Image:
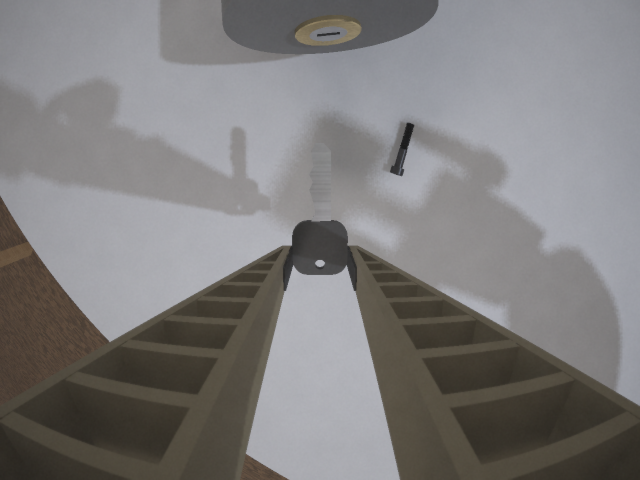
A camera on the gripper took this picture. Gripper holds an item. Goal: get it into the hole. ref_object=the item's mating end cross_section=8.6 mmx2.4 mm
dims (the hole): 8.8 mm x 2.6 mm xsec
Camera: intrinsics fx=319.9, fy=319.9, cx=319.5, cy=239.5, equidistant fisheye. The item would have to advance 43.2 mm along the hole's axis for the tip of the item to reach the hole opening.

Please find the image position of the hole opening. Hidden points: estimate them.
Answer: (328, 34)
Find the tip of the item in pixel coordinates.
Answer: (319, 143)
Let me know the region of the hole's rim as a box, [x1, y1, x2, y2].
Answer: [316, 31, 340, 36]
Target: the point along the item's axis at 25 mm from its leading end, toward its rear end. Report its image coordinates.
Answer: (319, 208)
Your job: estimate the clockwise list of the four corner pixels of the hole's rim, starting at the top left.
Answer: (316, 34), (340, 31), (339, 34), (317, 36)
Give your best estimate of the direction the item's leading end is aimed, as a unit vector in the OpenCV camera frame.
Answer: [-0.01, -0.97, -0.23]
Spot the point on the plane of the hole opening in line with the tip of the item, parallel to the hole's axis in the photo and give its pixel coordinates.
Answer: (306, 36)
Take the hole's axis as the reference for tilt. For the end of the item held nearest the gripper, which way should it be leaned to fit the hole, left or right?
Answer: right
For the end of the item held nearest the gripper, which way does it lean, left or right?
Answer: left
